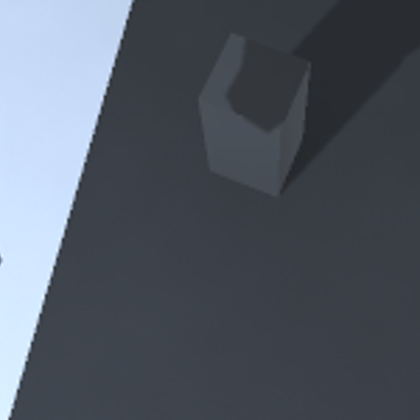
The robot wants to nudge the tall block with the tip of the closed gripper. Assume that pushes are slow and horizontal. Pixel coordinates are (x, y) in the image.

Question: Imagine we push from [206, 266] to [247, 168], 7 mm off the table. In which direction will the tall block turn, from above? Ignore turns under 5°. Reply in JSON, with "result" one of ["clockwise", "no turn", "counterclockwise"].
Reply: {"result": "no turn"}
